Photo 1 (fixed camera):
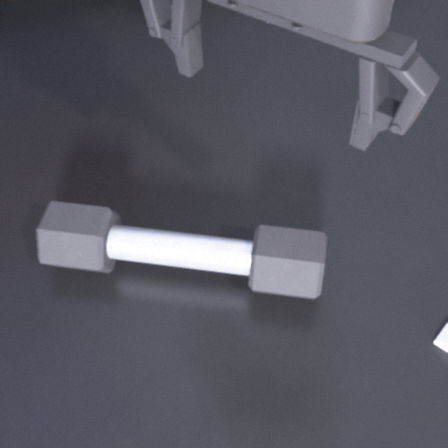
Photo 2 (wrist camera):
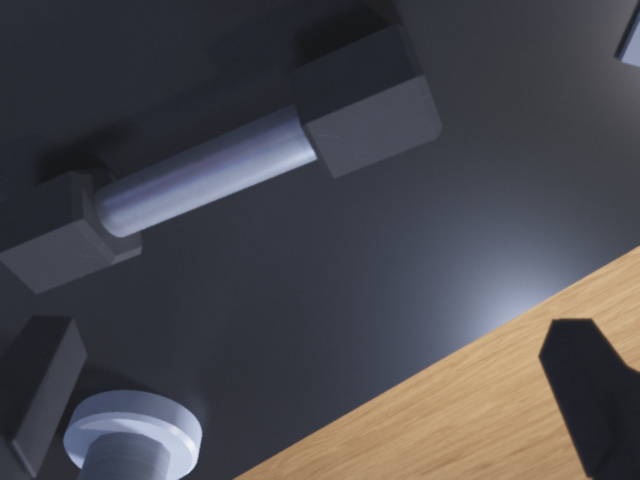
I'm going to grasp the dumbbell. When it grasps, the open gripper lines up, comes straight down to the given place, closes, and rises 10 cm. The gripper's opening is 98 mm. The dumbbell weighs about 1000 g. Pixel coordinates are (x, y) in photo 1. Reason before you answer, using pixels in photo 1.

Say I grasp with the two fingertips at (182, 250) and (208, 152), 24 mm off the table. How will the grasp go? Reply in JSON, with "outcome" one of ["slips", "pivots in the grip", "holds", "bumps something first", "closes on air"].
Way in: a finger hits the dumbbell at (189, 244).
Answer: {"outcome": "bumps something first"}
